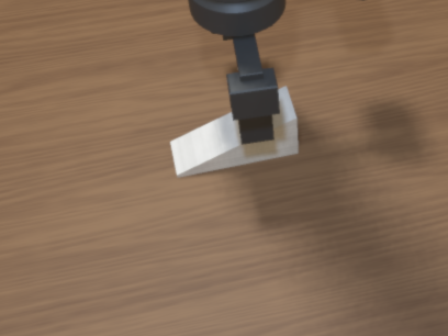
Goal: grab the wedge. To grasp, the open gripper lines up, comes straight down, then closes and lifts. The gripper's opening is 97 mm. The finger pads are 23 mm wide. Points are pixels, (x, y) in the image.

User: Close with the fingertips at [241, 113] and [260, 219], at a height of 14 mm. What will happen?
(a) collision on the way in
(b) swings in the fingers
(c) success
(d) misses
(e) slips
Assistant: c
